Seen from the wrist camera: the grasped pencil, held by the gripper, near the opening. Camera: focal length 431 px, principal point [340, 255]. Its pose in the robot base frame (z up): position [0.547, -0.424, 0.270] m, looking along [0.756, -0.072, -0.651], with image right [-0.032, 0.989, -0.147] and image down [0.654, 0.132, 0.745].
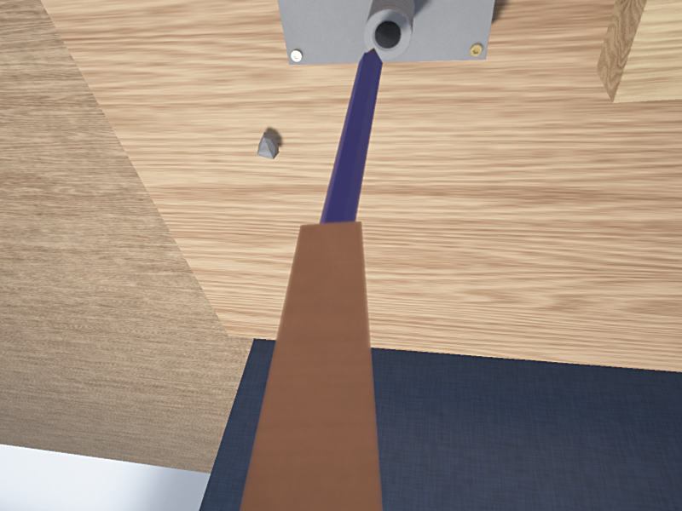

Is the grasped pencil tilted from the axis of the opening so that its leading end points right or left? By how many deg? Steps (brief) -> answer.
Leading end at [373, 49]
50 mm back along its center line: [360, 113]
If it were straight, that would be at [359, 110]
The difference has a component of 0.9 px right
At about 2.81 px/mm, that's 0.9 / 2.81 = 0.3 mm
Its tail end leans asin(0.3 / 50) = 0° that way
Answer: 0°

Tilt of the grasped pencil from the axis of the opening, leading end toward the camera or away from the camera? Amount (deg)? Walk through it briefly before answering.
Leading end at [373, 49]
50 mm back along its center line: [360, 113]
If it were straight, that would be at [359, 110]
The difference has a component of 2.9 px away from the camera
At about 2.54 px/mm, that's 2.9 / 2.54 = 1.1 mm
Its tail end leans asin(1.1 / 50) = 1° that way, so its leading end points toward the camera
Answer: toward, 1°

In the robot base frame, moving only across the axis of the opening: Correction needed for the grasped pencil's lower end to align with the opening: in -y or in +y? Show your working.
Move right ≈ 4.8 mm, along [0.11, 0.99, 0.00]
Move away from the camera ≈ -3.4 mm, along [0.99, -0.11, 0.00]
y: 4.8 × 0.99 + -3.4 × -0.11 = 5.1 mm
Answer: +y

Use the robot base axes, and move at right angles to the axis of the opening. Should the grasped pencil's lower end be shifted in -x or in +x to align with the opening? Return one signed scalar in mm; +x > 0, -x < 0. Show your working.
Move right ≈ 4.8 mm, along [0.11, 0.99, 0.00]
Move away from the camera ≈ -3.4 mm, along [0.99, -0.11, 0.00]
x: 4.8 × 0.11 + -3.4 × 0.99 = -2.8 mm
Answer: -2.8

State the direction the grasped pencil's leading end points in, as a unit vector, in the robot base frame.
[-0.02, 0.00, -1.00]

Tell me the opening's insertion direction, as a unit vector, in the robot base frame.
[0.00, 0.00, -1.00]

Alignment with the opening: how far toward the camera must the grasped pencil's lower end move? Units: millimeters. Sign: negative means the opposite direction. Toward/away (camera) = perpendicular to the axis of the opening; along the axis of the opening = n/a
3.4

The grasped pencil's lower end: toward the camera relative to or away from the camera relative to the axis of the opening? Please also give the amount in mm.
away, 3.4 mm

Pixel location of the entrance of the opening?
[387, 35]

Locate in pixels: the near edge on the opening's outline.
[390, 21]

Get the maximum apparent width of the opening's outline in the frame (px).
28 px

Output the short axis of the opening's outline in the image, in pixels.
27 px

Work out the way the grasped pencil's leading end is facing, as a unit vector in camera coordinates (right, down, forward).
[0.14, -0.76, 0.63]

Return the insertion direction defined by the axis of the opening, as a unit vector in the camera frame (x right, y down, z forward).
[0.15, -0.75, 0.65]

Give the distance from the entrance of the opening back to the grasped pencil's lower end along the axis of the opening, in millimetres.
7.8 mm

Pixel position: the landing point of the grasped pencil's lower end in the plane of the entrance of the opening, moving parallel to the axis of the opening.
[375, 41]
